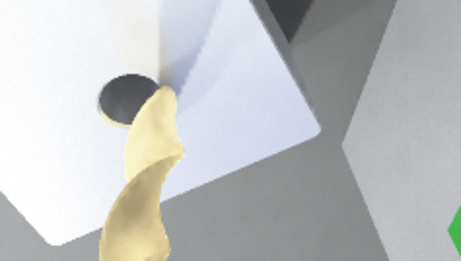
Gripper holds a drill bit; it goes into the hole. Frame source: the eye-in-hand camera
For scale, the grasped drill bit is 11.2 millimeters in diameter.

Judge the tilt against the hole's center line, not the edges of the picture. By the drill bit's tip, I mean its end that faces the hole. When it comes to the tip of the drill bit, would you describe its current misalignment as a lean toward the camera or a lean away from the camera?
Away
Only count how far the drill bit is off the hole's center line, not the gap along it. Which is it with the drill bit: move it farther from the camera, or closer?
Move it closer to the camera, 1.5 mm.
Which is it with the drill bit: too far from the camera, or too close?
Too far from the camera, 1.5 mm.
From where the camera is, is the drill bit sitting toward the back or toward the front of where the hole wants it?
back
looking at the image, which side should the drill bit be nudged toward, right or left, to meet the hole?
left
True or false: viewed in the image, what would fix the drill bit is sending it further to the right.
False
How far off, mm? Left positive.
-6.2 mm
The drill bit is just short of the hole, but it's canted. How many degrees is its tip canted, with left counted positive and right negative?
-11°
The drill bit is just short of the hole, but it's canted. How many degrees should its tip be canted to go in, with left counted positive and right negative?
+11°
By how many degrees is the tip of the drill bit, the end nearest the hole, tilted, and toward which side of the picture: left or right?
11° to the right
